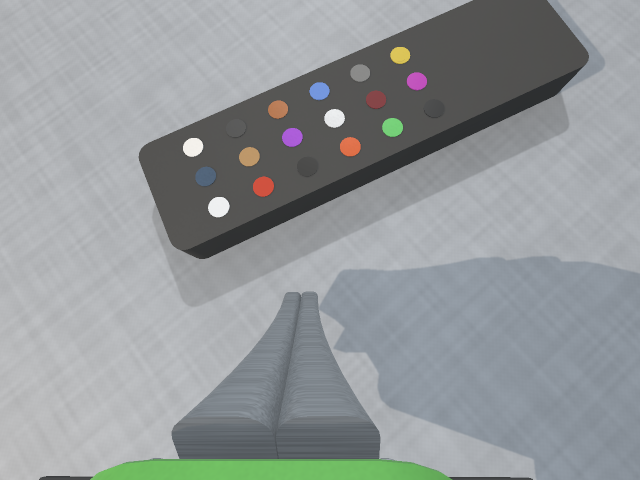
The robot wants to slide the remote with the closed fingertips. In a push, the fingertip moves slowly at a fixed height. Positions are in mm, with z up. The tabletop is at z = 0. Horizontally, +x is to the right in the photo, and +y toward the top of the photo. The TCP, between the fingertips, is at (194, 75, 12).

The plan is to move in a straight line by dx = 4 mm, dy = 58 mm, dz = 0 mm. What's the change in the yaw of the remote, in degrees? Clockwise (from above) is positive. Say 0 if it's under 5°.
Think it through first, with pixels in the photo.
The push goes from (302, 306) to (316, 140).
In the photo, it goes mostly up.
The center of mass is at (363, 118). Projected to the push's height, it's at (364, 112).
The push's line passes left of the center of mass.
Pushing up, left of the center of mass, turns it clockwise.
Answer: 15

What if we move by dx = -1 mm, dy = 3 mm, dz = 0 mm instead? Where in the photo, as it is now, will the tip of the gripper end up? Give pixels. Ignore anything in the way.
(299, 298)

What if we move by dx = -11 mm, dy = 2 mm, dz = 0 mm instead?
(267, 301)
